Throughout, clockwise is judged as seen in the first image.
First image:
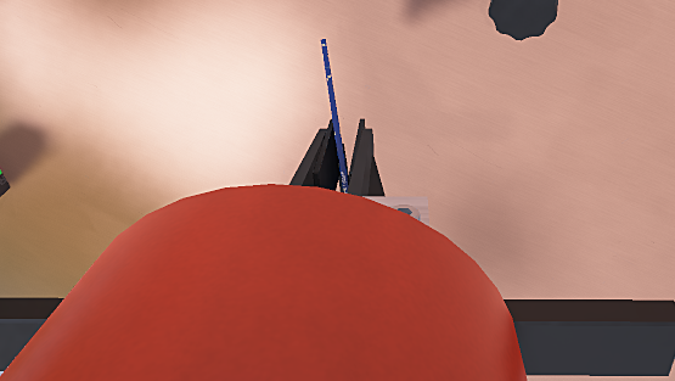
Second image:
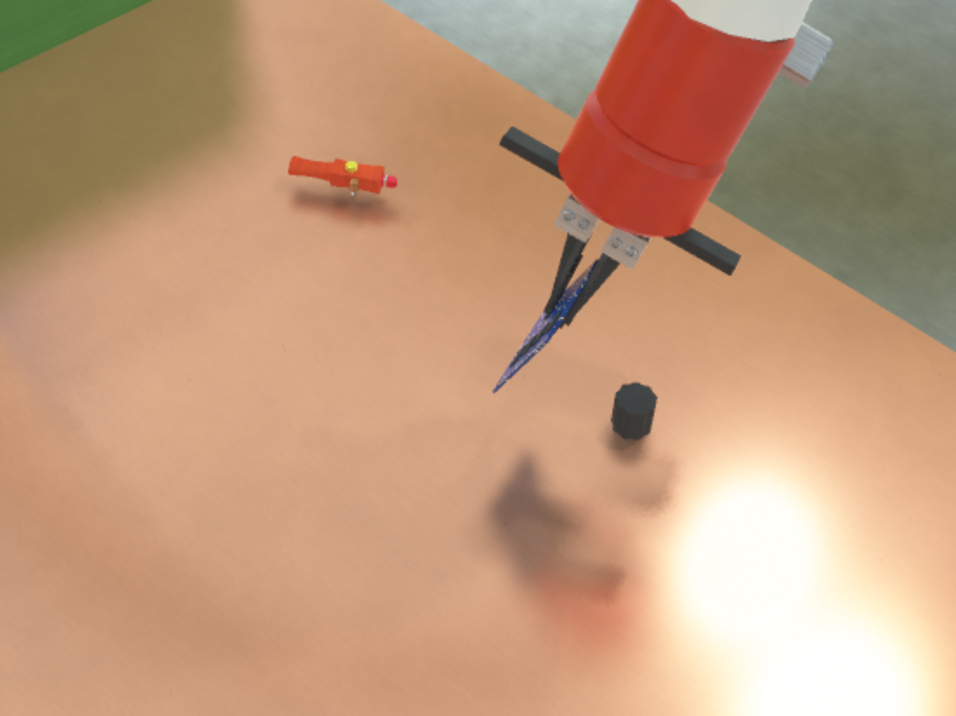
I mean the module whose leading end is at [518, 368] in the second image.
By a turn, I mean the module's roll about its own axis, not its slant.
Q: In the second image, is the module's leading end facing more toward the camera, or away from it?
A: toward
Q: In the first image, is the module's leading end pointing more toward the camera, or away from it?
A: away
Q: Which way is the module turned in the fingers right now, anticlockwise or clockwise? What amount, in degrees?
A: 11° anticlockwise
